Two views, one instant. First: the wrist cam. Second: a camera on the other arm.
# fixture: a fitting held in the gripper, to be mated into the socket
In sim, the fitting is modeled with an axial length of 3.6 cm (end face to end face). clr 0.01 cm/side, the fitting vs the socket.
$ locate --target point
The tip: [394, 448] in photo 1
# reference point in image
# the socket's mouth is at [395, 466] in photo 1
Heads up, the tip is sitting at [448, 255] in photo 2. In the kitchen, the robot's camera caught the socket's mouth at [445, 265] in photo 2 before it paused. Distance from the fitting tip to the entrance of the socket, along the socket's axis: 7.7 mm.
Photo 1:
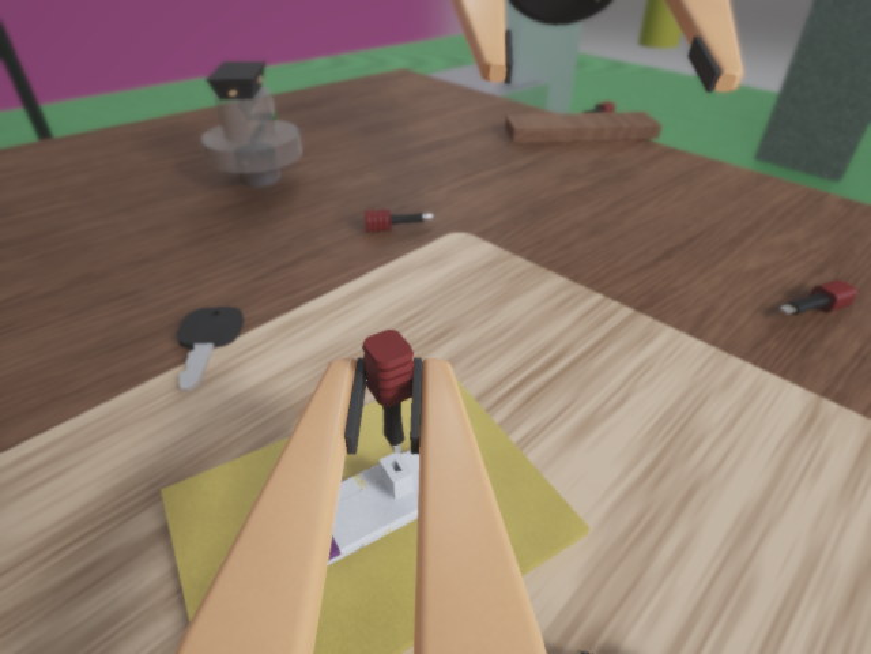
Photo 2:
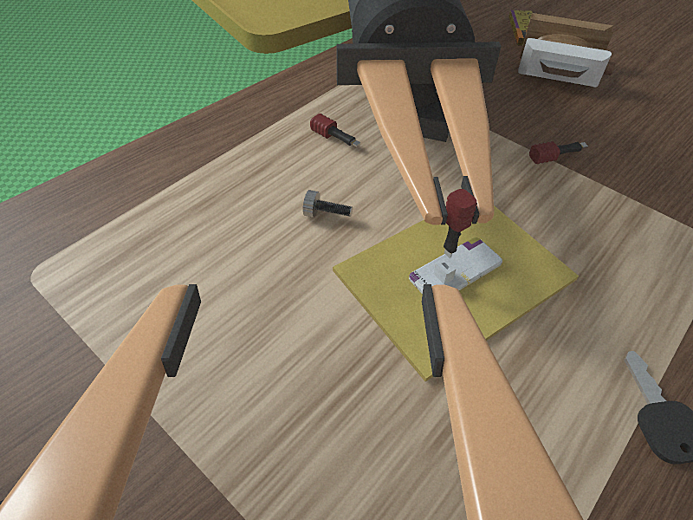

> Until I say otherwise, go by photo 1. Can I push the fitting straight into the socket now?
Yes. It's lined up and straight, so guide it straight in.
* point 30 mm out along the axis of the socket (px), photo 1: [390, 389]
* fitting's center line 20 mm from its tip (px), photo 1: [391, 396]
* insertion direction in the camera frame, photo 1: [0.00, 0.78, 0.62]
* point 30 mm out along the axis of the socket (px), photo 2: [456, 221]
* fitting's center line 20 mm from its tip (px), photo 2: [455, 225]
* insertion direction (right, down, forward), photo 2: [-0.02, 0.64, 0.77]
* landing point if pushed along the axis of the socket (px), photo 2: [445, 265]
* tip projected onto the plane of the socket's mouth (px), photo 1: [396, 466]
